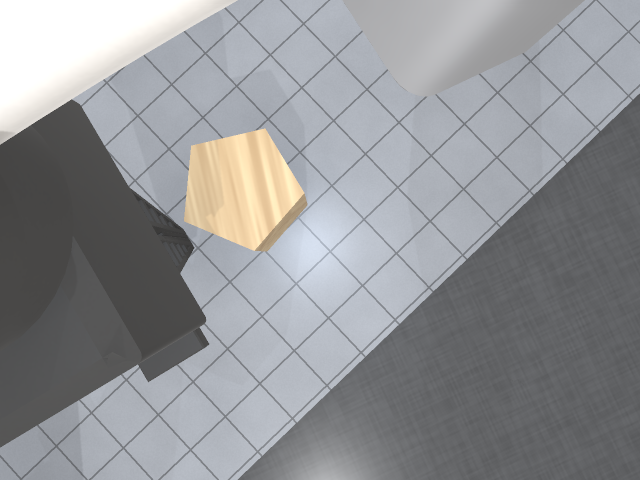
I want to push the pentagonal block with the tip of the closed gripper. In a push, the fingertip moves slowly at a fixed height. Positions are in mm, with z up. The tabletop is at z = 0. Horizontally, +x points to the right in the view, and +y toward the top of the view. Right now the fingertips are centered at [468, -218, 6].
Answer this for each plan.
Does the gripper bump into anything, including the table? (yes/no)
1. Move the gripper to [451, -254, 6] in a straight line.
no
